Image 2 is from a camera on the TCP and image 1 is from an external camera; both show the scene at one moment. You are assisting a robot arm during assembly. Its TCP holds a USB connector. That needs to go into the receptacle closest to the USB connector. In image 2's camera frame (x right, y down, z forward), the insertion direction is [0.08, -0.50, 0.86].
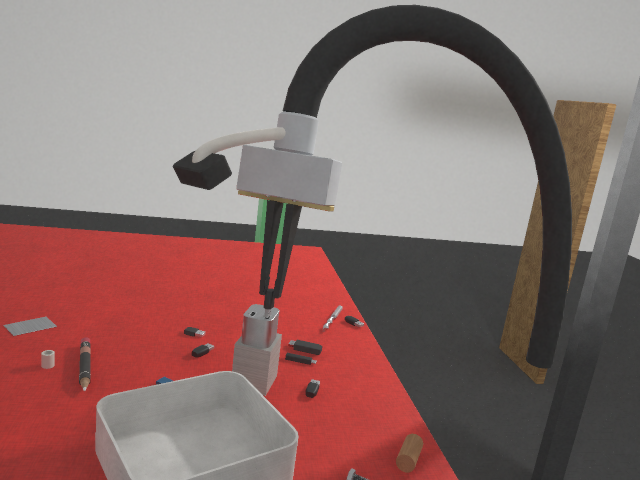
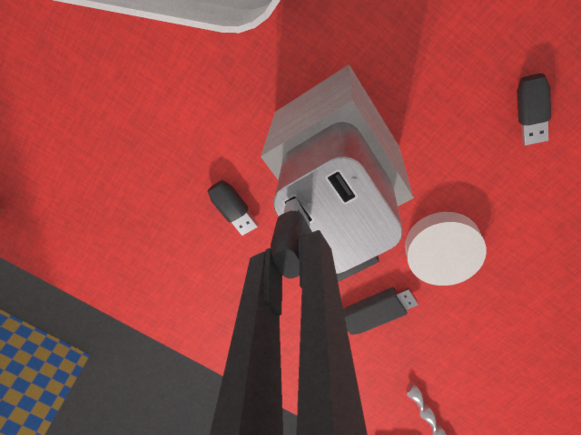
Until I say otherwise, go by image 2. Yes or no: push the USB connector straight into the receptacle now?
No. Twist the USB connector 7° counterclockwise, as seen from its rear end. Then push it straight in.
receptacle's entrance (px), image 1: [267, 316]
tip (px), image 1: [267, 316]
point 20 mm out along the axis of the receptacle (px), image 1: [269, 302]
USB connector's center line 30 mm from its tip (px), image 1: [270, 293]
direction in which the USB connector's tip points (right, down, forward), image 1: [-0.13, 0.95, 0.29]
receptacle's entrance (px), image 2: [298, 211]
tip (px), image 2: [298, 212]
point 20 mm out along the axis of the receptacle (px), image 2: [294, 239]
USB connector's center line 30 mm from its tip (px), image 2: [290, 255]
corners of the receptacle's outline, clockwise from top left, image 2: [283, 201], [294, 195], [312, 220], [302, 225]
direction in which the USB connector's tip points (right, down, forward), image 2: [0.10, -0.48, 0.87]
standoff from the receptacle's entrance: 1.2 mm
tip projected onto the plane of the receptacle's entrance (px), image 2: [298, 211]
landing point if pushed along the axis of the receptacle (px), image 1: [267, 316]
